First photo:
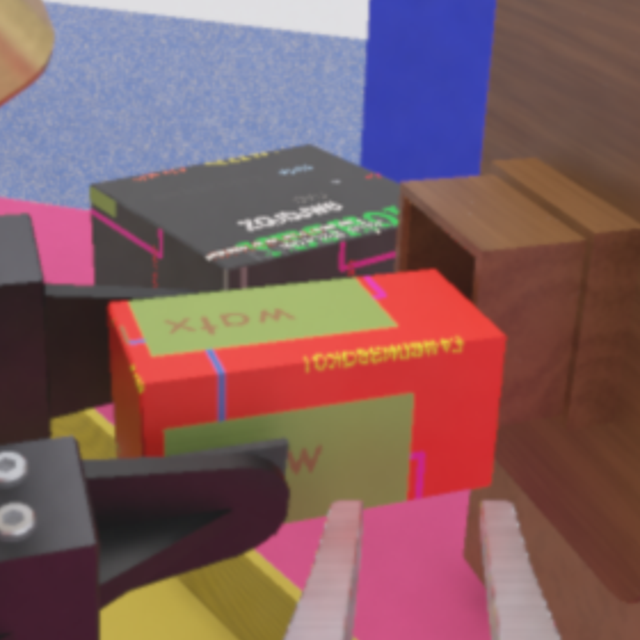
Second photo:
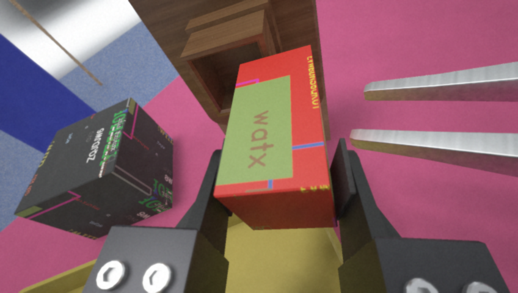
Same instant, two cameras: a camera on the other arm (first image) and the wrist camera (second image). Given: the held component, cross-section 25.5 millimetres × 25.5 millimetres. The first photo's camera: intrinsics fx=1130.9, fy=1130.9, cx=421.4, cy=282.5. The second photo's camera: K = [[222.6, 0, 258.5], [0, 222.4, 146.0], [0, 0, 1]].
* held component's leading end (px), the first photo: x=463, y=374
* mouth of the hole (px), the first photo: x=431, y=302
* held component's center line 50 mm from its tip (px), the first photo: x=144, y=419
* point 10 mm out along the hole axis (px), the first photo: x=376, y=309
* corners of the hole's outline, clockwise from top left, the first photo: x=405, y=202, x=472, y=260, x=458, y=408, x=396, y=337
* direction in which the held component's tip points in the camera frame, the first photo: [0.92, -0.10, 0.38]
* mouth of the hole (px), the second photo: x=236, y=82
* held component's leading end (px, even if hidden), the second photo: x=282, y=83
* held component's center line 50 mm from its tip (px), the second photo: x=281, y=204
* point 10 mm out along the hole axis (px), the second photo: x=233, y=98
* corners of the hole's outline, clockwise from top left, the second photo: x=190, y=62, x=256, y=43, x=276, y=100, x=221, y=111
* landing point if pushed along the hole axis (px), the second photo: x=282, y=79
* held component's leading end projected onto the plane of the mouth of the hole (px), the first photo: x=477, y=371
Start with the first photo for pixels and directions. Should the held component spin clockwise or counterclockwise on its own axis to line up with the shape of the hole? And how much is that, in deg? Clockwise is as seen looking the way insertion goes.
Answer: clockwise, 1°
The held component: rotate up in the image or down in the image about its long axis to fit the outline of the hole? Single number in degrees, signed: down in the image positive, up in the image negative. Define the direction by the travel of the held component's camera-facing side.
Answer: 1
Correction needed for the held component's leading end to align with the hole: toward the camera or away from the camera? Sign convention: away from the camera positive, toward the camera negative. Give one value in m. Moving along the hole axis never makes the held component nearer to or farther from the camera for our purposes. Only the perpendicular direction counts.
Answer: 0.0143
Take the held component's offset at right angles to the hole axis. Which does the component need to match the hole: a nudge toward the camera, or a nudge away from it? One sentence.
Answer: It needs a nudge away from the camera.
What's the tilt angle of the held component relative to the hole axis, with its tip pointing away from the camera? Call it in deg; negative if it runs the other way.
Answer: -1
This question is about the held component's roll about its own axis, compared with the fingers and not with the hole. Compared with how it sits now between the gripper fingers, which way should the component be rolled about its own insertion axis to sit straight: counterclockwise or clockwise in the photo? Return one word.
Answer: clockwise
